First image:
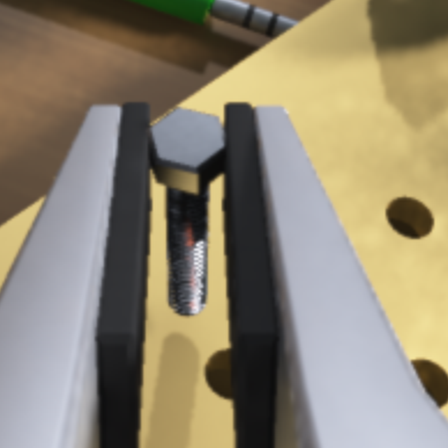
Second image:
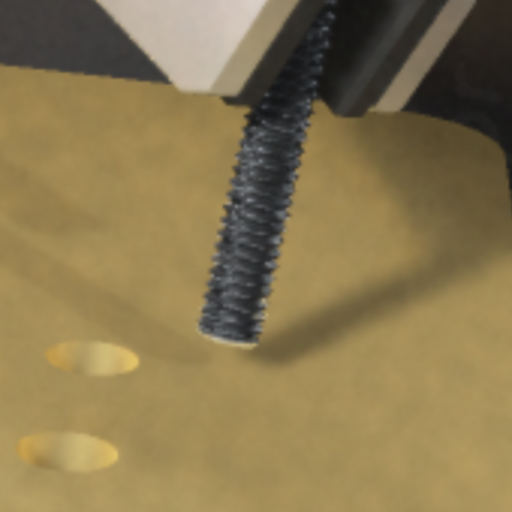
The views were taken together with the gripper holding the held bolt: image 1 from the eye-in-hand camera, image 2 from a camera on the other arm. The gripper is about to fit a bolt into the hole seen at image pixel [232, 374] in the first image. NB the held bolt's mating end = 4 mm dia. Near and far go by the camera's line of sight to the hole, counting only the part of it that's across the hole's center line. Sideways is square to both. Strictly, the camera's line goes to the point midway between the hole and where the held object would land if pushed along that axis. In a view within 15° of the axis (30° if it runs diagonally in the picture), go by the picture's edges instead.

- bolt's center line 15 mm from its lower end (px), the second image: (284, 90)
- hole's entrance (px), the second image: (92, 357)
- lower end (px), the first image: (187, 300)
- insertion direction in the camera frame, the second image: [-0.13, 0.89, 0.44]
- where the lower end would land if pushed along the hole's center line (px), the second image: (223, 377)
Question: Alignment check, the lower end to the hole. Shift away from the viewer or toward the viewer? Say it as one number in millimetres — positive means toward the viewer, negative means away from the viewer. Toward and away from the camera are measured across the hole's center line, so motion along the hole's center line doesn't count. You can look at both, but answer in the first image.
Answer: +4.1
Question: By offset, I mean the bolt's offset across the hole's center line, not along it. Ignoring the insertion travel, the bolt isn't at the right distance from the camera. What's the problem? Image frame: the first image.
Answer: It's too far from the camera.
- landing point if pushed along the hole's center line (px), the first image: (182, 312)
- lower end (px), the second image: (227, 337)
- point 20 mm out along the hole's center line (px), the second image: (113, 27)
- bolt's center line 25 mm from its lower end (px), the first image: (187, 147)
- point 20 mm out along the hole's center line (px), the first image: (281, 270)
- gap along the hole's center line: 2.6 mm
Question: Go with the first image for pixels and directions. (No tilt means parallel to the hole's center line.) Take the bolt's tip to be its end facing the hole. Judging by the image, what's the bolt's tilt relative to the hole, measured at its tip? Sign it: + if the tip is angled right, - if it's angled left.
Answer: 10°
